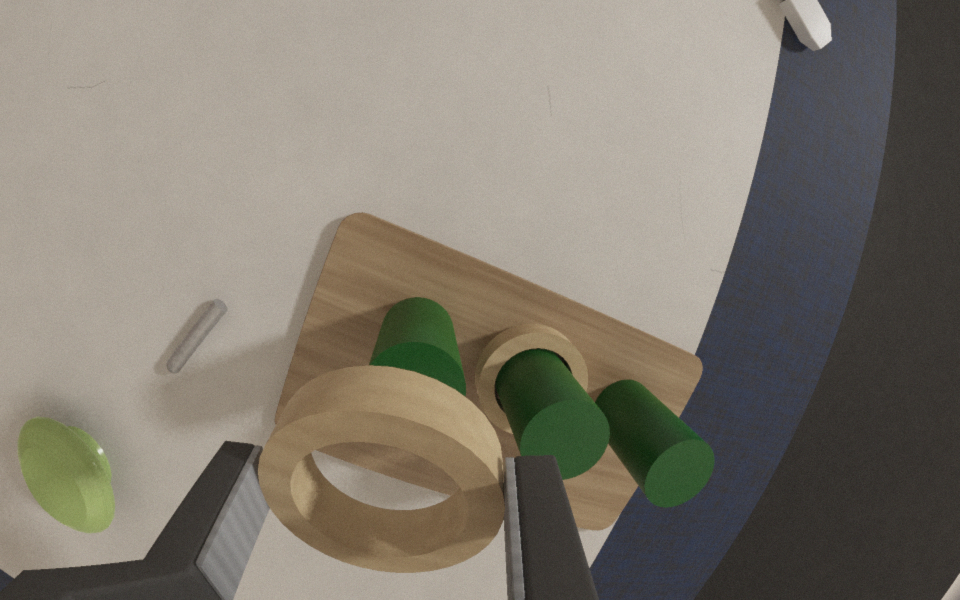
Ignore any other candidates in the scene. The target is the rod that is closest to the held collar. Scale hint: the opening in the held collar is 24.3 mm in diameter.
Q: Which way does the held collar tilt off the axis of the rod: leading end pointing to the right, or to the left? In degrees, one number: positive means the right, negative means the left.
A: 5

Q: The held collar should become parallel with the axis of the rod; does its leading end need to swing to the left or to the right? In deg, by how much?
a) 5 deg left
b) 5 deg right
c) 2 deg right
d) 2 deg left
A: a

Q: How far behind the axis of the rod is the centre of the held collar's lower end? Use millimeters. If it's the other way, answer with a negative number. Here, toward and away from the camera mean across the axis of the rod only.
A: -2.1

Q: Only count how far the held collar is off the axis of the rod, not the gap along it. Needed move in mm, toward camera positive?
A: -2.1 mm

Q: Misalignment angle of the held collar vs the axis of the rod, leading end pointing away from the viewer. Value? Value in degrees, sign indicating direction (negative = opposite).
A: -13

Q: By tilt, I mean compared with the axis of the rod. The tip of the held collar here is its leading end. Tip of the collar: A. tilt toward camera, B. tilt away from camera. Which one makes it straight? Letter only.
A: B

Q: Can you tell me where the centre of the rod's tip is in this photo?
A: [414, 390]

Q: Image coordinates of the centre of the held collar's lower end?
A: [388, 458]

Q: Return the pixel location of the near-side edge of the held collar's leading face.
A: [391, 365]

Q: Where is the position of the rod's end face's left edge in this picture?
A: [363, 385]

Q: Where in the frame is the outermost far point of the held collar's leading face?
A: [387, 525]

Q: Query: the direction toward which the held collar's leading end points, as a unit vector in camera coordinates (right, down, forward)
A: [0.00, -0.42, 0.91]

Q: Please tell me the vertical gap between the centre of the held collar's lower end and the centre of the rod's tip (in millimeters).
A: 31.0 mm

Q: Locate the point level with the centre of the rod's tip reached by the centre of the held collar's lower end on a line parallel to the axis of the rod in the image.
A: [398, 379]

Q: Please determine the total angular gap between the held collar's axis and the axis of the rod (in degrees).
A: 14 deg
